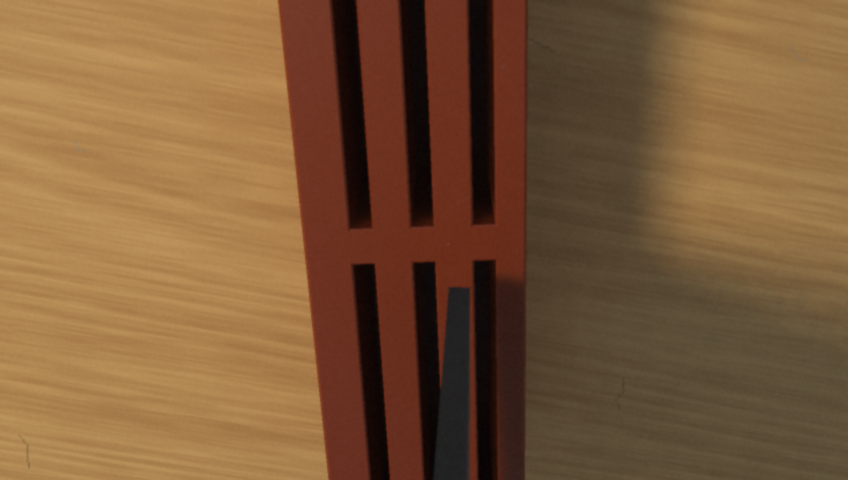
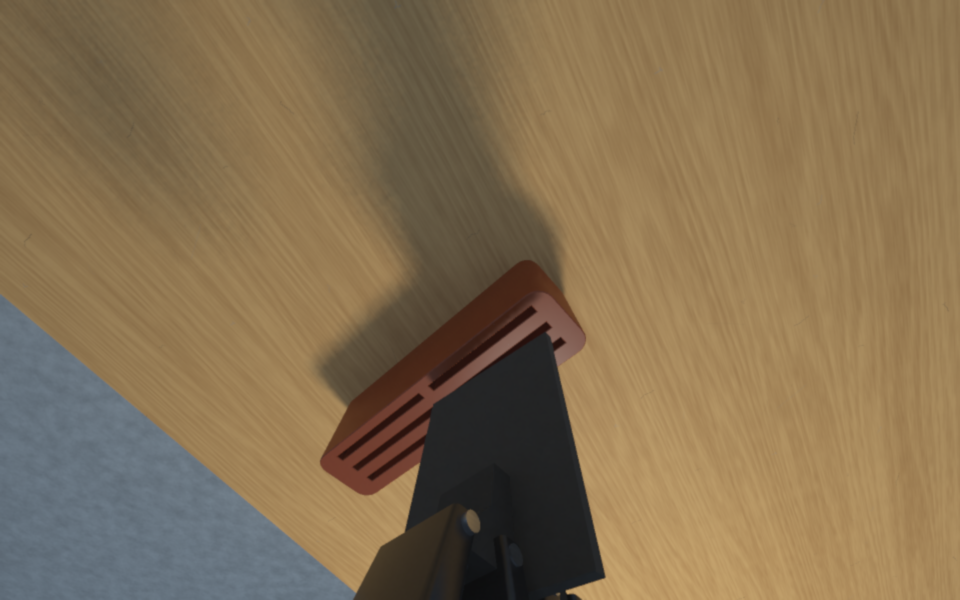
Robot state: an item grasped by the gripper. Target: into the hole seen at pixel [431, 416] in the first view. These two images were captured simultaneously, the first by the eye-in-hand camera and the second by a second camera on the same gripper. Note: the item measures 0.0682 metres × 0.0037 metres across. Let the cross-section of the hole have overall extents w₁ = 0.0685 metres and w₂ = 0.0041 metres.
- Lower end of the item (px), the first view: [459, 454]
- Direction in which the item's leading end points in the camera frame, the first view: [0.06, -0.32, 0.94]
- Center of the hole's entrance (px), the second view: [494, 365]
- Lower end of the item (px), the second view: [487, 372]
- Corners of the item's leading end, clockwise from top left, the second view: [433, 403], [545, 331], [550, 337], [438, 407]
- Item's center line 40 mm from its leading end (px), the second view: [484, 444]
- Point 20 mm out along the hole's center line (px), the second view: [495, 390]
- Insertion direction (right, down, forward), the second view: [0.01, -0.40, 0.92]
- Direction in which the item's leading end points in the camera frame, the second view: [0.05, -0.48, 0.88]
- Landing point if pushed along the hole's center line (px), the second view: [487, 358]
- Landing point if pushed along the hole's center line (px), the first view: [458, 416]

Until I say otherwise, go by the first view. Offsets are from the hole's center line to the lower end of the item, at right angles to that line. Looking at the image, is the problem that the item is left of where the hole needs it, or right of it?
It's right of it.

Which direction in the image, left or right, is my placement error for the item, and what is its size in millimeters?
Right, 5.5 mm

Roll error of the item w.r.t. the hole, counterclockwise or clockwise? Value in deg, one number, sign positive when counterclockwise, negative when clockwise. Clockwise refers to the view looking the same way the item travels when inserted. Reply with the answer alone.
-1

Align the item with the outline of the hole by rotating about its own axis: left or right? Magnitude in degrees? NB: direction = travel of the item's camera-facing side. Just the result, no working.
Left, 1°

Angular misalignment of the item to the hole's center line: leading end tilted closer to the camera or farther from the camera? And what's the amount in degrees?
Farther, 5°

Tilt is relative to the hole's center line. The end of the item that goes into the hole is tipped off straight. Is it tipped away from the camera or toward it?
away

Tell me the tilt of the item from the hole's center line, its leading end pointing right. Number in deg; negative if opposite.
2

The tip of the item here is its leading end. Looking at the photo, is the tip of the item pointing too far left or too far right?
It's pointing too far right.
